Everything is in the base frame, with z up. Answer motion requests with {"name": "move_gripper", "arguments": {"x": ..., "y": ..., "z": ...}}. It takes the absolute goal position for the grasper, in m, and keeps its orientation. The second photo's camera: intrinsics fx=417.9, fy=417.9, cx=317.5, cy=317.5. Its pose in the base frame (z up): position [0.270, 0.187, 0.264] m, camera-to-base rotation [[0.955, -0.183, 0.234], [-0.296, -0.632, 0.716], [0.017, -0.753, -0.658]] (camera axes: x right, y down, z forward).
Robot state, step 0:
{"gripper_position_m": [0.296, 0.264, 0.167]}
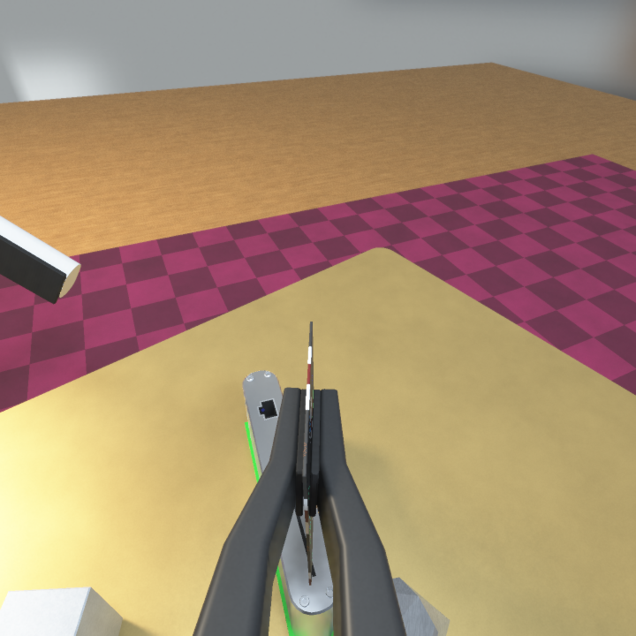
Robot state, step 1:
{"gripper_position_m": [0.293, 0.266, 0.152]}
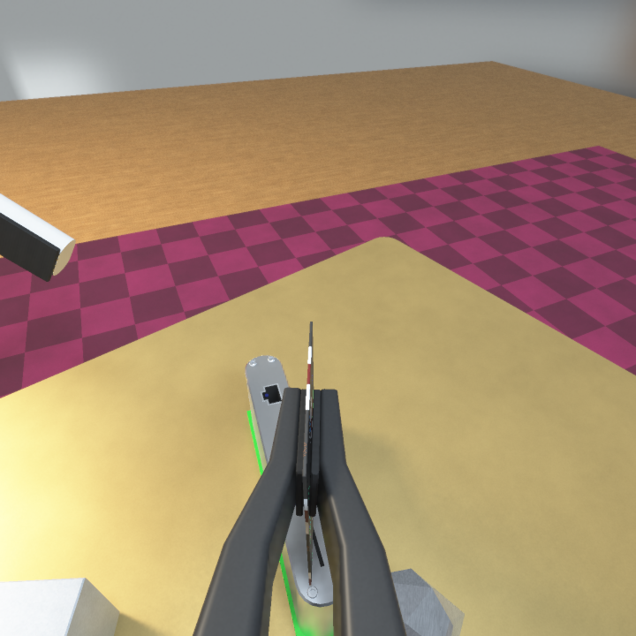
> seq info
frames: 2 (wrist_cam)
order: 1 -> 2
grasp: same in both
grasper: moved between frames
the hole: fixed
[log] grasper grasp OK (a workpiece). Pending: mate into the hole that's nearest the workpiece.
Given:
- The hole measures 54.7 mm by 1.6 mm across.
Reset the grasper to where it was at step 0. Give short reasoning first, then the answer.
Now at [0.293, 0.266, 0.152]
Move by [0.003, -0.002, 0.015]
x: 0.293 + 0.003 = 0.296
y: 0.266 - 0.002 = 0.264
z: 0.152 + 0.015 = 0.167
Final answer: {"name": "move_gripper", "arguments": {"x": 0.296, "y": 0.264, "z": 0.167}}
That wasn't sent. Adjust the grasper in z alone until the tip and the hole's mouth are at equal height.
{"name": "move_gripper", "arguments": {"x": 0.293, "y": 0.266, "z": 0.148}}
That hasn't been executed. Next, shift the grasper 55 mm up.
{"name": "move_gripper", "arguments": {"x": 0.293, "y": 0.266, "z": 0.207}}
